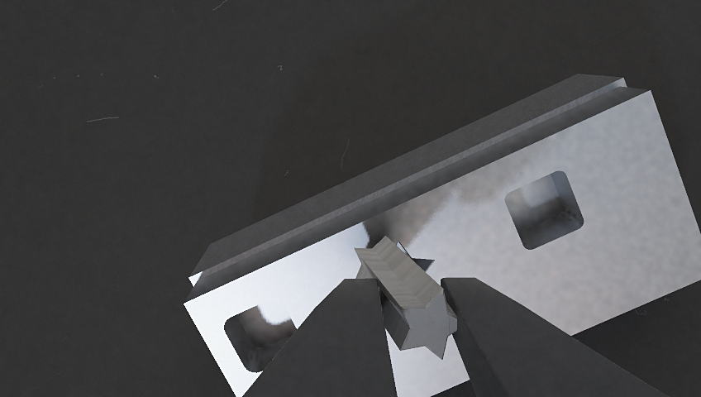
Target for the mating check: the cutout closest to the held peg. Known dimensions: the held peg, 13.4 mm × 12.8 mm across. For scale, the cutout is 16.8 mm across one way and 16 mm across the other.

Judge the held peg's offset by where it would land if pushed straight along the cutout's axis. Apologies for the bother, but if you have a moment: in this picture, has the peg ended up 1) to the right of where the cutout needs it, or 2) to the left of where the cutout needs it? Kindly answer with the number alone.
2
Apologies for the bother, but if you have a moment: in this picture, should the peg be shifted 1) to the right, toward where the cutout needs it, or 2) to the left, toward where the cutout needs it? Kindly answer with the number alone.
1
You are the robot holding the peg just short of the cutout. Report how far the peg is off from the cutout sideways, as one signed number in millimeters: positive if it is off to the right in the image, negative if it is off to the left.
-5 mm
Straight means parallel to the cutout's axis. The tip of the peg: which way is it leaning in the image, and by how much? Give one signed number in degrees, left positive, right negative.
10°
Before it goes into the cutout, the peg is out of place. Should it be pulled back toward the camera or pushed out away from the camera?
Pushed out
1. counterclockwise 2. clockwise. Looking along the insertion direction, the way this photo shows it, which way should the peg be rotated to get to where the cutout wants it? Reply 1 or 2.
1
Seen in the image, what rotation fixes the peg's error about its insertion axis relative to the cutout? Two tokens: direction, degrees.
anticlockwise 25
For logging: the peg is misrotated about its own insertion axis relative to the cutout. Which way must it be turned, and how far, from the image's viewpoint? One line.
counterclockwise 25 degrees
